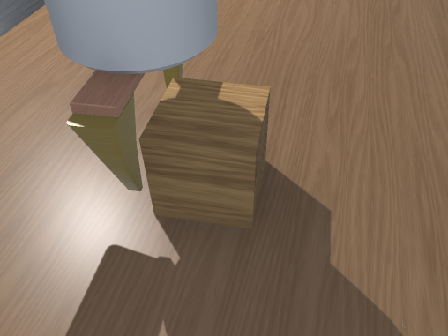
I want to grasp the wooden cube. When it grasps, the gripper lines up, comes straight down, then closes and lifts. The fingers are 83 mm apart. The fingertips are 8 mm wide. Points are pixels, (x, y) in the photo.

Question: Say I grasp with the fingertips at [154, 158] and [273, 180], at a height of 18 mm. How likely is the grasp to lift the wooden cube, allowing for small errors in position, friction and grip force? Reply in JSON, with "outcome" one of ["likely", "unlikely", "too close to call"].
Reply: {"outcome": "likely"}
